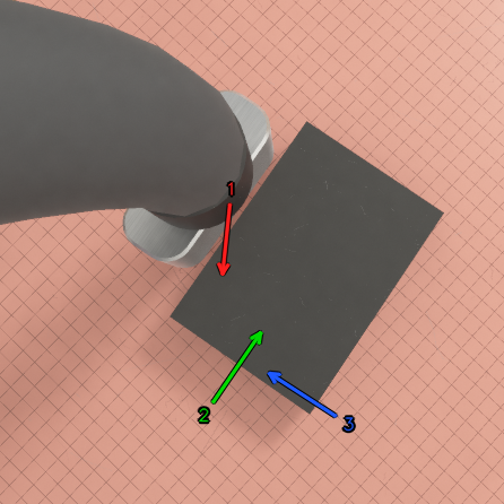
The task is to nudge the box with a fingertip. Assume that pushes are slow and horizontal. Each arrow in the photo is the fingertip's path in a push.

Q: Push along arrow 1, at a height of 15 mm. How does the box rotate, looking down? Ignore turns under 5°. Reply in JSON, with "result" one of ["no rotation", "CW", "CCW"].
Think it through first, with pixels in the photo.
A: The push goes from [229, 204] to [222, 273].
In the photo, it goes mostly down.
The center of mass is at [307, 265].
The push's line passes left of the center of mass.
Pushing down, left of the center of mass, turns it counterclockwise.
Answer: {"result": "CCW"}
